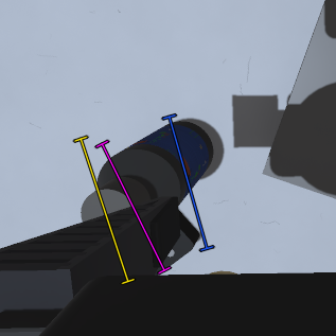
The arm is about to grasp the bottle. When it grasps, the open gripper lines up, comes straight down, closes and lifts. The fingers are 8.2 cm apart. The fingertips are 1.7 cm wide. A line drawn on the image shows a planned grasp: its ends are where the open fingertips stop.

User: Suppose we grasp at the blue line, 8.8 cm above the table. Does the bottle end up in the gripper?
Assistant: No
